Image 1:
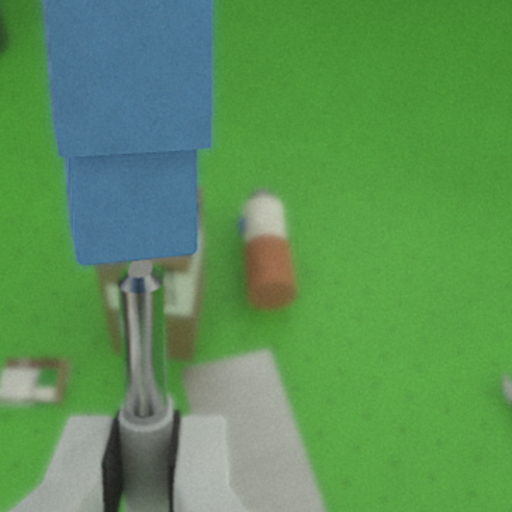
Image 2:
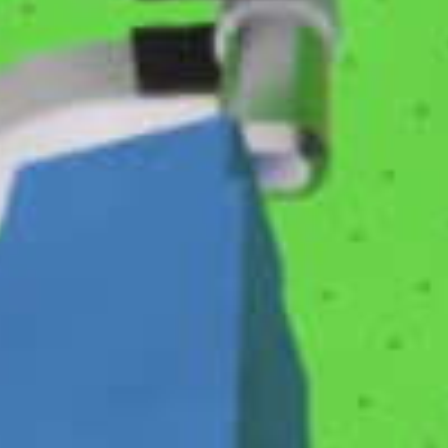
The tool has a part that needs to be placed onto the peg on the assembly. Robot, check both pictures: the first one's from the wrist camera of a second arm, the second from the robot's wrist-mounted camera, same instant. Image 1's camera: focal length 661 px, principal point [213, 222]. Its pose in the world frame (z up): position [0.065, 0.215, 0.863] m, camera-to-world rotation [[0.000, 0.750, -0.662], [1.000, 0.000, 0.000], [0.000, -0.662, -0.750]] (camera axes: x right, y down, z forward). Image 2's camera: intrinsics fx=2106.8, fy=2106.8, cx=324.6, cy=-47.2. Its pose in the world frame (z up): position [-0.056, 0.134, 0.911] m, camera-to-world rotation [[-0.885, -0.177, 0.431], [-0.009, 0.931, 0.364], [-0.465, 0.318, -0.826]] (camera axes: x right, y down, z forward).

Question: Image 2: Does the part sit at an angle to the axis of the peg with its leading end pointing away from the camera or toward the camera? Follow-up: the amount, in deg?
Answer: Toward, 0.1°
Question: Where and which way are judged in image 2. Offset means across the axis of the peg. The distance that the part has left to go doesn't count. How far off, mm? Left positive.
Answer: 8.0 mm
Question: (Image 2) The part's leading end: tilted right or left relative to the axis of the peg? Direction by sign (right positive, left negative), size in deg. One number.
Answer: -1.0
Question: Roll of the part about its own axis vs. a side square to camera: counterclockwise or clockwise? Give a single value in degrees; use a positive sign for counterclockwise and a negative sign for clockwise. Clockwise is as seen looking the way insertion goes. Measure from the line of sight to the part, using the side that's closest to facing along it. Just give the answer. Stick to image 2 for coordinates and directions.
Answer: 22.5
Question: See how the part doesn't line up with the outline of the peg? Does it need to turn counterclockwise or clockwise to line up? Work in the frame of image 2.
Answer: clockwise
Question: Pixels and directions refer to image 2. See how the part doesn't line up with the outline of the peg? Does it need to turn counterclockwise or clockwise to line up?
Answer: clockwise
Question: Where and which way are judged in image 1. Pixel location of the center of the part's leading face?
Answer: [129, 235]
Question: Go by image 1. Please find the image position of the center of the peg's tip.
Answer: [140, 268]
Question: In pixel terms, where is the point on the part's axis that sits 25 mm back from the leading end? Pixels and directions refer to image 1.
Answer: [120, 17]
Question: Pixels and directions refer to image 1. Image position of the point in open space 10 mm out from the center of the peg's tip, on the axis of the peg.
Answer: [137, 198]
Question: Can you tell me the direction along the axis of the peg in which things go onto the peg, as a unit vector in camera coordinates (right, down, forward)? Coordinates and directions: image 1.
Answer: [0.00, 0.93, 0.36]
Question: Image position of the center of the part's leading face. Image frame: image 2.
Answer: [150, 221]
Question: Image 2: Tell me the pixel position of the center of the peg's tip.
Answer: [270, 171]
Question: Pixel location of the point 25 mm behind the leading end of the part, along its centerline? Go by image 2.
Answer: [125, 430]
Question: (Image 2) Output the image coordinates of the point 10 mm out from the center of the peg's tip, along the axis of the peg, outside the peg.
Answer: [266, 238]
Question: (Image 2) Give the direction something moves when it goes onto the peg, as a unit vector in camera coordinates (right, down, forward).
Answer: [0.00, -0.36, 0.93]
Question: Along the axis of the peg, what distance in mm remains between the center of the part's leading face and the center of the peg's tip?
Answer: 8.0 mm
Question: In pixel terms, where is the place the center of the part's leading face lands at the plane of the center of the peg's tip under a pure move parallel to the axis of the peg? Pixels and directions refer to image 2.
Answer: [159, 168]
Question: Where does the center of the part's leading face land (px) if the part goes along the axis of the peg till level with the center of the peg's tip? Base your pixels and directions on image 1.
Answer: [132, 295]
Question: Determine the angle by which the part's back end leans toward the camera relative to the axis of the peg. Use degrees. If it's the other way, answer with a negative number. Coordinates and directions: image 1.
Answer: -1.0
